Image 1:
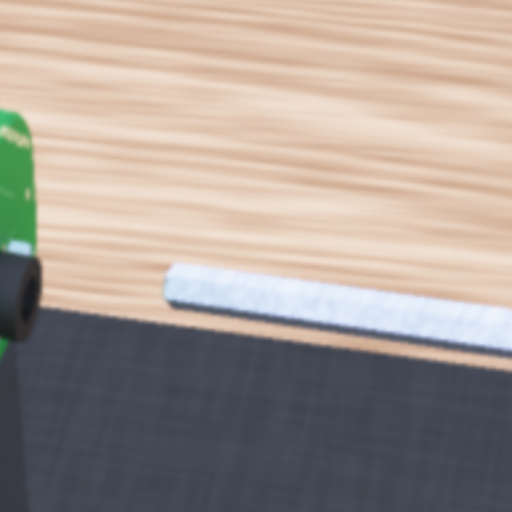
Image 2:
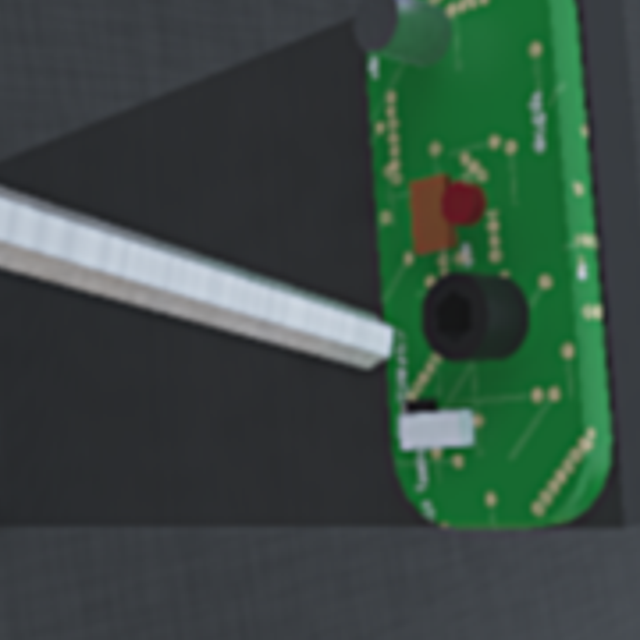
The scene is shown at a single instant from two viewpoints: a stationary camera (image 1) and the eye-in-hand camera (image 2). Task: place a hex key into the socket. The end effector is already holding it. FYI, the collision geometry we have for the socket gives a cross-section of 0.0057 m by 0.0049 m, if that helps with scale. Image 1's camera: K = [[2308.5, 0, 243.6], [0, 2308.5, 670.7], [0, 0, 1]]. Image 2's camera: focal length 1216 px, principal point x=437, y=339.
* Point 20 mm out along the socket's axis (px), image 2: x=311, y=311
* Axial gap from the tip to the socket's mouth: 15.5 mm
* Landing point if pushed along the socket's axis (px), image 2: x=479, y=343
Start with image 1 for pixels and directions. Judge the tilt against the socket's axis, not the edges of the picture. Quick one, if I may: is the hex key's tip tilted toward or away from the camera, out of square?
Away
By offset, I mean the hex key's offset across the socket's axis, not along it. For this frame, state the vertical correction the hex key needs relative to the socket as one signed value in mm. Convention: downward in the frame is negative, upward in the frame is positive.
-4.6 mm
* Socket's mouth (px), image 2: x=453, y=316
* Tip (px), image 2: x=373, y=342
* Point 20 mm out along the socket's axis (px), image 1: x=203, y=335
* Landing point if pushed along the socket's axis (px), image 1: x=36, y=258
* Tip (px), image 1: x=171, y=285
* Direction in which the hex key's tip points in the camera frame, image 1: [-0.90, -0.19, 0.39]
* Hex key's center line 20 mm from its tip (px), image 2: x=235, y=299
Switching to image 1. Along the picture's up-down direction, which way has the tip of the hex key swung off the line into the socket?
Downward
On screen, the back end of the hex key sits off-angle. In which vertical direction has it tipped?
Up
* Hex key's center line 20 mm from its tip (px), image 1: x=339, y=310
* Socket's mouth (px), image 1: x=29, y=300
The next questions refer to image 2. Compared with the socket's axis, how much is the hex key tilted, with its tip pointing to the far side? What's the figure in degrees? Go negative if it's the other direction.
11
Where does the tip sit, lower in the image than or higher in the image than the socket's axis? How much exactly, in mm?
2.8 mm lower
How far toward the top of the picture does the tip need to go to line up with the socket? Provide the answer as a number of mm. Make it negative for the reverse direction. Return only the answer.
2.8
